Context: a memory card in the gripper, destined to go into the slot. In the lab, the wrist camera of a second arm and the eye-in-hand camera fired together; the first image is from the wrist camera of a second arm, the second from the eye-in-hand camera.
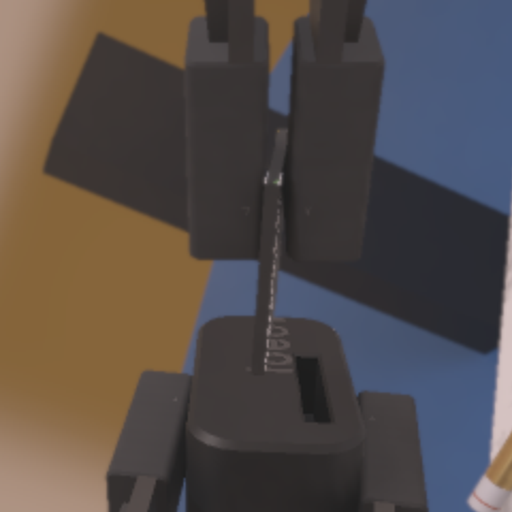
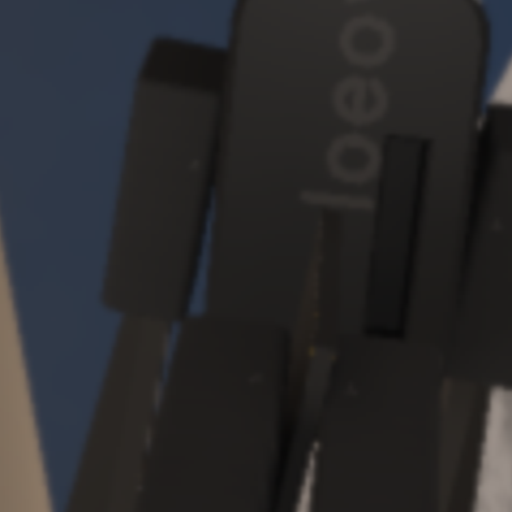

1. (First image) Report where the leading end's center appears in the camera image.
(264, 336)
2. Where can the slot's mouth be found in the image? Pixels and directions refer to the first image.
(312, 385)
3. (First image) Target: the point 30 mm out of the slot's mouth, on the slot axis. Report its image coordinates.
(325, 220)
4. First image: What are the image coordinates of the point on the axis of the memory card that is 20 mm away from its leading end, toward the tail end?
(272, 227)
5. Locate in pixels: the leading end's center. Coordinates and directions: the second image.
(309, 308)
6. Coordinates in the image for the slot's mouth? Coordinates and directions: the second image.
(395, 254)
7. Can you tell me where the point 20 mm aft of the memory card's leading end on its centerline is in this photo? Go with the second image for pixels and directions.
(303, 398)
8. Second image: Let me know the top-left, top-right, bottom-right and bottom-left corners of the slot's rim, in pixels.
(389, 139), (428, 143), (400, 364), (363, 360)
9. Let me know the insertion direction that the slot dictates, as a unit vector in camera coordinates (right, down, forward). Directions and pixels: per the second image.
[0.11, -0.24, 0.96]
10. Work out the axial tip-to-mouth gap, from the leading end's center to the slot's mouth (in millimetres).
11
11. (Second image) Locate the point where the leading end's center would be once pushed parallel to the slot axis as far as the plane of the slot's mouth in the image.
(312, 280)
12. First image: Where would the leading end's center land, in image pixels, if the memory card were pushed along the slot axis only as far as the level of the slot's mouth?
(260, 393)
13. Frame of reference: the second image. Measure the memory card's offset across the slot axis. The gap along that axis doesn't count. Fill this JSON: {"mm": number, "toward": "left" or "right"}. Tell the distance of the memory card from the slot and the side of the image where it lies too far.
{"mm": 9, "toward": "left"}
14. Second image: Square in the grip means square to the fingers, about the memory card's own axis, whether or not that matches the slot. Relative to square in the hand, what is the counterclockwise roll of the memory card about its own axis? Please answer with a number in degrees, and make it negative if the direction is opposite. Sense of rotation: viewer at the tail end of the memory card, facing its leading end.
-6
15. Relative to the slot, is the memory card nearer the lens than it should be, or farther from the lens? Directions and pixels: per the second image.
Farther
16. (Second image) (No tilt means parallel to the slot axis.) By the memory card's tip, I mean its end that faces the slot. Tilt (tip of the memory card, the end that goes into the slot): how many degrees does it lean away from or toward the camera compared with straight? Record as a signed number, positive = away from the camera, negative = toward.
-9°
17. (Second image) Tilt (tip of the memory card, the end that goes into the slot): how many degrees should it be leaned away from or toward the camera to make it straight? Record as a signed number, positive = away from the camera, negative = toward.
9°
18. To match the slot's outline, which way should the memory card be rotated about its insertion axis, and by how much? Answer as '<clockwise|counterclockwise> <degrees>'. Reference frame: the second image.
counterclockwise 6
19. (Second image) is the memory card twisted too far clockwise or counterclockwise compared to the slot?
clockwise
